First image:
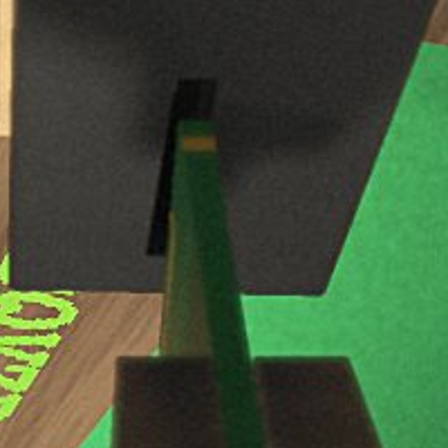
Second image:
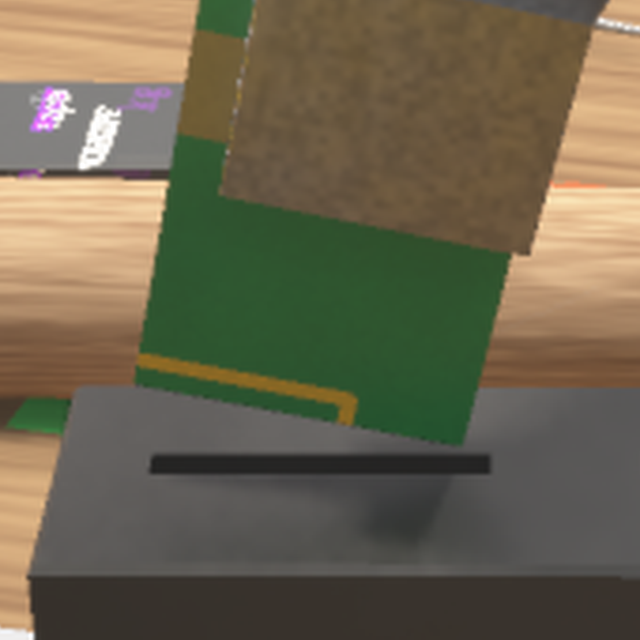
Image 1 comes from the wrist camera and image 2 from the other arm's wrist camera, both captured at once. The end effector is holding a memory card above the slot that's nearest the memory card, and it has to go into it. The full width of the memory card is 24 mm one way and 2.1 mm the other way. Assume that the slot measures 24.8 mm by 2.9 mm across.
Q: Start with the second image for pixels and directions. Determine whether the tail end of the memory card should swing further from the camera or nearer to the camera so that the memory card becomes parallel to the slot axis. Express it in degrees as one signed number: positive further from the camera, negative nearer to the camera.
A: 1
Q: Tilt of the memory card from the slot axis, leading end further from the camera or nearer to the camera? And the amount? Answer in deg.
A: Further, 1 degree
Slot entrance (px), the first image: (178, 175)
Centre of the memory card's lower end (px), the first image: (182, 241)
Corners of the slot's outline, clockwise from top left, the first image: (175, 77), (219, 78), (181, 256), (145, 255)
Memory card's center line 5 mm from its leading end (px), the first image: (190, 300)
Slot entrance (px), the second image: (320, 464)
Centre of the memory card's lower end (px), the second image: (299, 410)
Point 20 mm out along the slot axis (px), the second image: (310, 210)
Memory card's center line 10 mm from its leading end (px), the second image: (325, 287)
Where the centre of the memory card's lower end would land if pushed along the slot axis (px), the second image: (301, 464)
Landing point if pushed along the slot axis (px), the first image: (177, 184)
